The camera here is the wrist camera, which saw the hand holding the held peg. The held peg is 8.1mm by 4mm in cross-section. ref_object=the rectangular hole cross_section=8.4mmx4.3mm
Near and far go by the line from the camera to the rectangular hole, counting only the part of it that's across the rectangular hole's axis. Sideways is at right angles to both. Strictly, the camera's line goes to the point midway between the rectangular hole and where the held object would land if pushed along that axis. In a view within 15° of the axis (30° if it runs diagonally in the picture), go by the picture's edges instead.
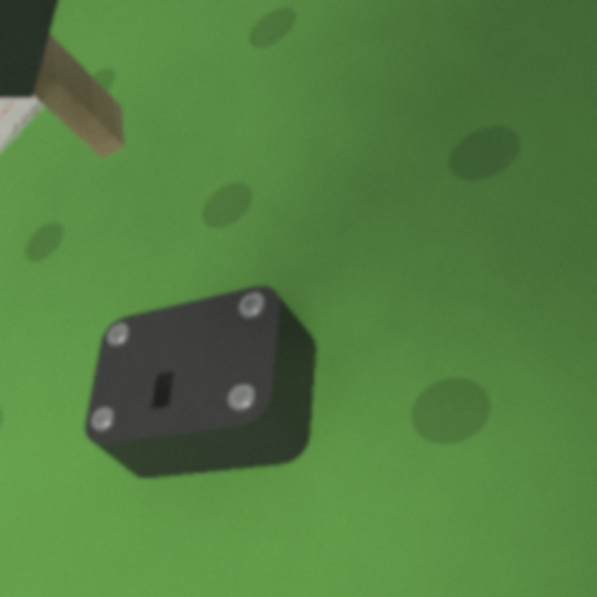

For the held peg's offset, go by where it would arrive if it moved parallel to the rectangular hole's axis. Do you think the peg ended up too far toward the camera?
Yes
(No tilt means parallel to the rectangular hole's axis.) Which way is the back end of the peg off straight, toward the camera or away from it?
Toward the camera, by 5.2°.
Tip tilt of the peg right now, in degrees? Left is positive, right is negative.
-4.9°
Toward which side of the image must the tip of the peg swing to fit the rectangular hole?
Left
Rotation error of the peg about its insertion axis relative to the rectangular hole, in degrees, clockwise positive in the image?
-9.8
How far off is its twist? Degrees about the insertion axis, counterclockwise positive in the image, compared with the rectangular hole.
+9.8
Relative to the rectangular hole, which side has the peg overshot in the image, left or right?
Right
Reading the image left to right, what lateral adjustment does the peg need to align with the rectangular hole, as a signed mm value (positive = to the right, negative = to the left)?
-24.0 mm
